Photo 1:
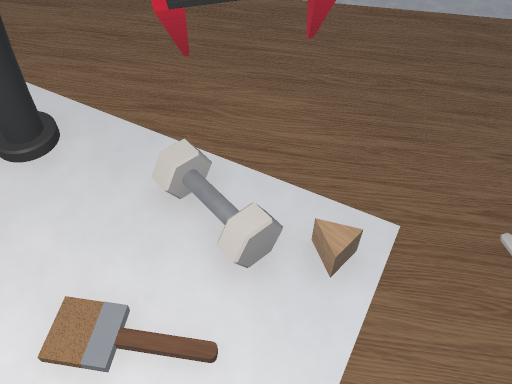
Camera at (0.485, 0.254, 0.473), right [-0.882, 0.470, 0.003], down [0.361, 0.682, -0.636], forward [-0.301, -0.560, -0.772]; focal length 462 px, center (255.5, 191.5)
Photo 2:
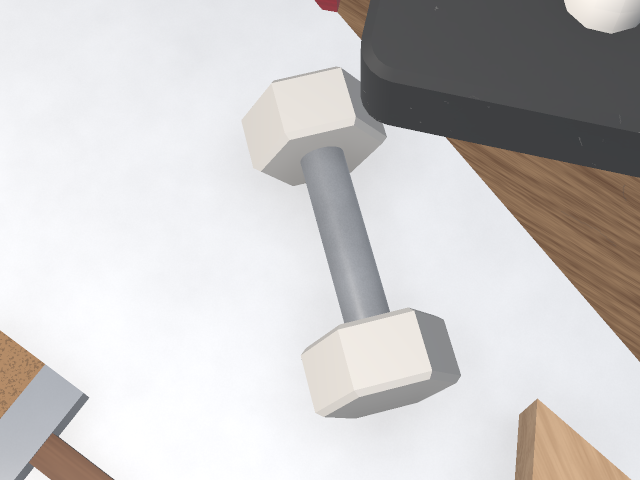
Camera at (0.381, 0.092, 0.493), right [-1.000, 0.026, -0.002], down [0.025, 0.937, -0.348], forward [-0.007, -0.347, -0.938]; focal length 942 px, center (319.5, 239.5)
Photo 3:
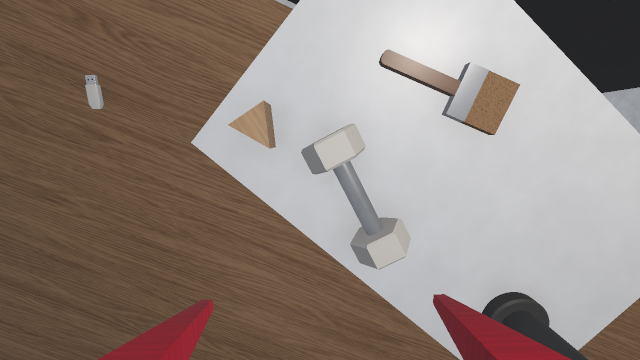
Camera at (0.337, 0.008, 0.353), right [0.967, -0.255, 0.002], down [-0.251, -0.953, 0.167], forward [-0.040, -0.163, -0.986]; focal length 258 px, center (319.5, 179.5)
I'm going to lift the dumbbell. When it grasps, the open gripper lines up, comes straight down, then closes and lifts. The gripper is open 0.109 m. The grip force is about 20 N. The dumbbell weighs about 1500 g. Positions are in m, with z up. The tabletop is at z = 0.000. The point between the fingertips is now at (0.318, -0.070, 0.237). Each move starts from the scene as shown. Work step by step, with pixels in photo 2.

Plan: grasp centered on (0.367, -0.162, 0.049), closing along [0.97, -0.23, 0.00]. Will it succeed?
Open fingertips: (237, 66) and (436, 102)
Their height above the table: 0.049 m
Way in: clear.
The fingers overlap it by 0.016 m from their tips.
They meet a corner or a slope.
That's too steep for friction to hold.
Answer: No

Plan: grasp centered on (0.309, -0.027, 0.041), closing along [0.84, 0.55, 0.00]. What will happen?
Open fingertips: (372, 390) and (547, 268)
Their height above the table: 0.041 m
Way in: a finger hits the dumbbell at (371, 386).
Answer: A finger hits the dumbbell on the way in.
